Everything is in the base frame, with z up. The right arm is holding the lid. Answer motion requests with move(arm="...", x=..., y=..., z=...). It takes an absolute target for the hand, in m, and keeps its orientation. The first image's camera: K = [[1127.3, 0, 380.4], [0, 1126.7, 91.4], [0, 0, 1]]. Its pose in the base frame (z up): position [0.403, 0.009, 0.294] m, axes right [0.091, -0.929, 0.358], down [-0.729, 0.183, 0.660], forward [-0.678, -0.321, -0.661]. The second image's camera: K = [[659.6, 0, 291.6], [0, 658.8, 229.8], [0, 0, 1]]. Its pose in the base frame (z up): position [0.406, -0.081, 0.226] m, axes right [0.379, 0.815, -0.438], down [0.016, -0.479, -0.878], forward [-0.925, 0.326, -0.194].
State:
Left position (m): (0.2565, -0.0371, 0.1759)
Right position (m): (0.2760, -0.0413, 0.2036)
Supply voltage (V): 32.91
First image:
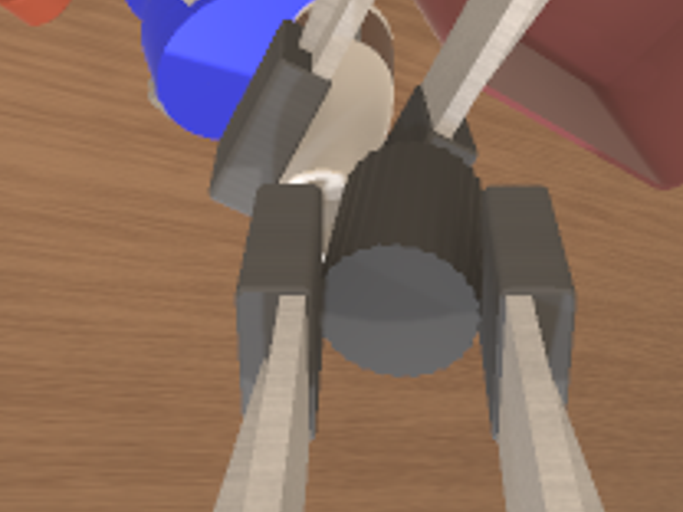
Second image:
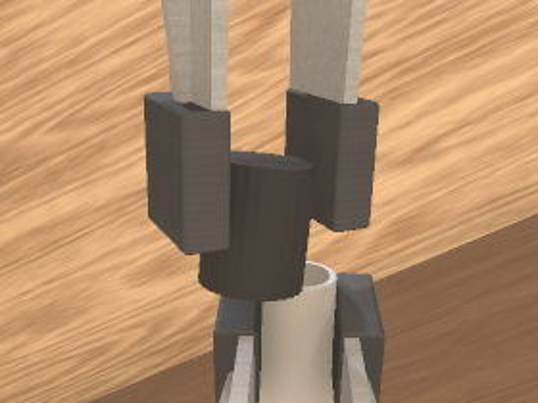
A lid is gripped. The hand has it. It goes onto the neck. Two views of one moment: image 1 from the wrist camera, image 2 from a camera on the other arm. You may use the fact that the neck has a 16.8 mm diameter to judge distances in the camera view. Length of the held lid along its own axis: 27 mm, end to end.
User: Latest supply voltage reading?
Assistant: 32.91 V
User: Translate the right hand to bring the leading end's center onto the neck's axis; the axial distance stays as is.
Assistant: move(arm="right", x=0.2713, y=-0.0281, z=0.1997)
